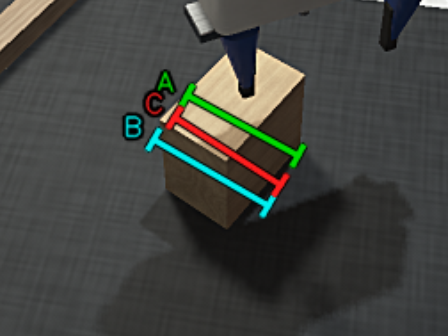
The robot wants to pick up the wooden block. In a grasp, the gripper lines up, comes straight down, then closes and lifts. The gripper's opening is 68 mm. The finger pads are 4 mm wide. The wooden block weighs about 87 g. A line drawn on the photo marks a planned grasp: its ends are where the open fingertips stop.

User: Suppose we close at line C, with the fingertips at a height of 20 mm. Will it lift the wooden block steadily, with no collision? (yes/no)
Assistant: yes
